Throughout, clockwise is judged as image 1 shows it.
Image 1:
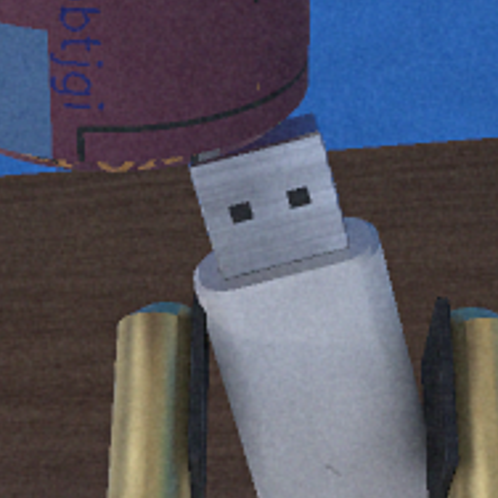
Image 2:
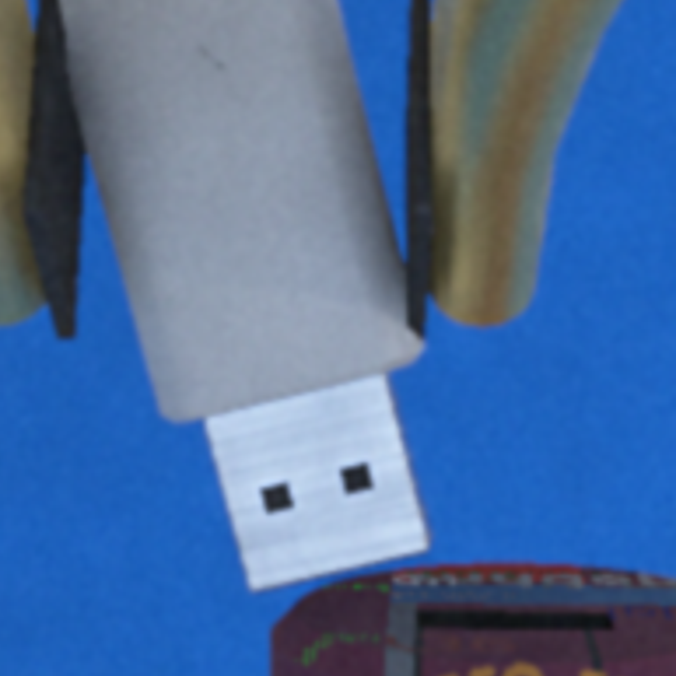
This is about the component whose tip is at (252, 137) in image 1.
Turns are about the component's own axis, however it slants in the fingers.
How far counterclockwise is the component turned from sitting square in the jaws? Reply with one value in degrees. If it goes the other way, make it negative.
5
